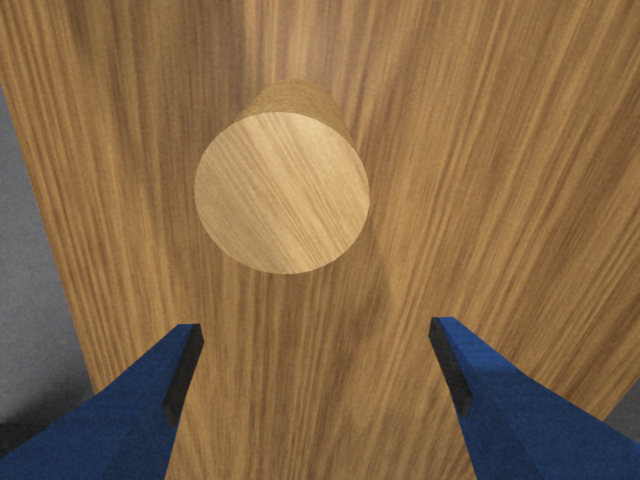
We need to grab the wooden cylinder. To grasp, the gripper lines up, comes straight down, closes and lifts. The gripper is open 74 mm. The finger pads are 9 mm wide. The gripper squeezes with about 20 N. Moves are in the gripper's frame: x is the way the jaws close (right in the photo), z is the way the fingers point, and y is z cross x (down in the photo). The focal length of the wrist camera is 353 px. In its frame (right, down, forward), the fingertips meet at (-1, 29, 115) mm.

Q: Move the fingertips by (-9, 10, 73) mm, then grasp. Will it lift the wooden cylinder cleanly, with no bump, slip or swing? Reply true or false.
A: false

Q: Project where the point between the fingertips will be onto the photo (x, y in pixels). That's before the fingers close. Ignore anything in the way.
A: (296, 243)
